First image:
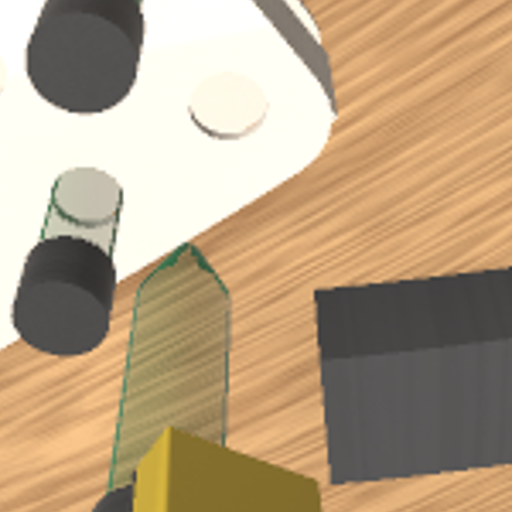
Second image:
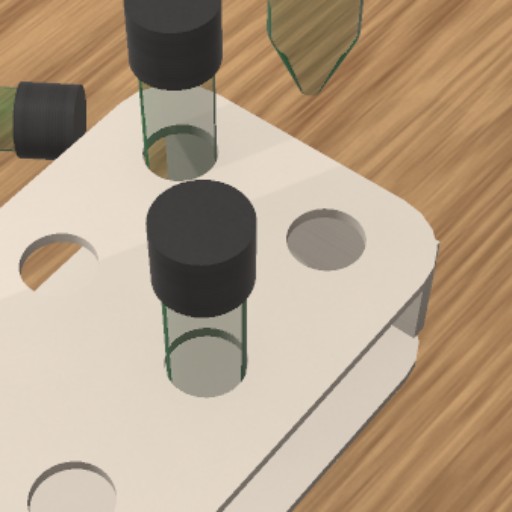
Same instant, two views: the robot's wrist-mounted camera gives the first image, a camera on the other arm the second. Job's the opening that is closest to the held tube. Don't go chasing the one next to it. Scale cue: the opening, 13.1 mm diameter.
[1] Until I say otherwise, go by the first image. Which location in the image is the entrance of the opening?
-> (228, 106)
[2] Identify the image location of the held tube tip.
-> (187, 251)
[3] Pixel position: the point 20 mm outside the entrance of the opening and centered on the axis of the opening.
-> (226, 170)
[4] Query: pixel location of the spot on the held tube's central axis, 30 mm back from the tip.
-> (173, 403)
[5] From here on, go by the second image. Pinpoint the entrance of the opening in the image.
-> (326, 239)
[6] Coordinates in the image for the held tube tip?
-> (310, 87)
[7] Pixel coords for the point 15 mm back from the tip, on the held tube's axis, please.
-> (314, 5)
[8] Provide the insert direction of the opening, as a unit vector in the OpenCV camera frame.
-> [0.03, 0.53, 0.85]
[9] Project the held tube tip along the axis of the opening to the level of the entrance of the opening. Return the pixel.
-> (300, 256)
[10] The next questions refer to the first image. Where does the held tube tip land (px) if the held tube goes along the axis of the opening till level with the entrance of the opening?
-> (198, 118)
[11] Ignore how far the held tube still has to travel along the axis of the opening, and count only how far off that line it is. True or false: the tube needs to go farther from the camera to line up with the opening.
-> False
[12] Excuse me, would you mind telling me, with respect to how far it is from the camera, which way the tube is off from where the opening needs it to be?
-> Too far from the camera
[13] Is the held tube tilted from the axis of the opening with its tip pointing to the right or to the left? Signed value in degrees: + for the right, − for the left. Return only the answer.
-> 1
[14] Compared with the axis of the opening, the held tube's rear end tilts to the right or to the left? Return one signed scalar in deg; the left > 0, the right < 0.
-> 1
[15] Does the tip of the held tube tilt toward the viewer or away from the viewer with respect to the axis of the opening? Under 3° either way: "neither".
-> neither
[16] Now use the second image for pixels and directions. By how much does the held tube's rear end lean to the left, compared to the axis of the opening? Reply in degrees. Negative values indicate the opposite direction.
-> 0
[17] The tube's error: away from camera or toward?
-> Toward the camera.
